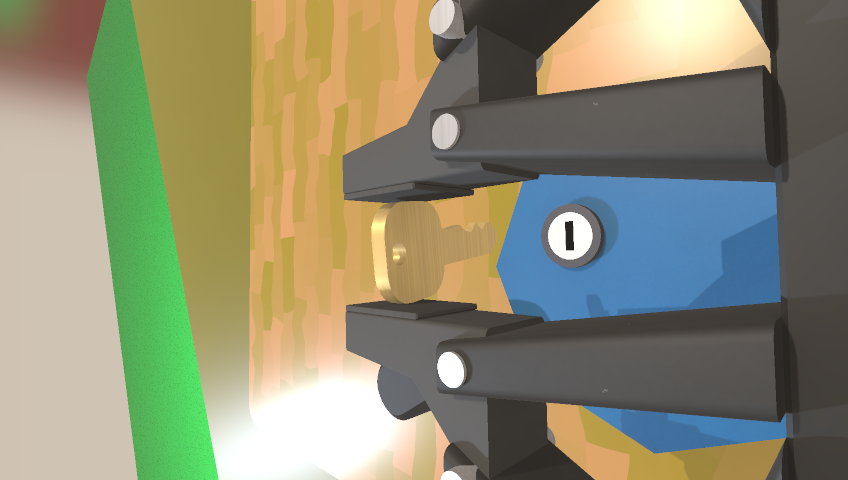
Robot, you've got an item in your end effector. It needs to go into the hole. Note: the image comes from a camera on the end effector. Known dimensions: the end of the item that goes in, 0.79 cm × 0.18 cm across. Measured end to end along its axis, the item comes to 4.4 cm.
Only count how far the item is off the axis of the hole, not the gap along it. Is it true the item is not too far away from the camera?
No
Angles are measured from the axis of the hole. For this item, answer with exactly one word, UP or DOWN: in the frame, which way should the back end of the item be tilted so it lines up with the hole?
UP
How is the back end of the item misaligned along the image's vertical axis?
Tilted down
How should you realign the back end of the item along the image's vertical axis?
Tilt it up
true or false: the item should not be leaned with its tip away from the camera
true
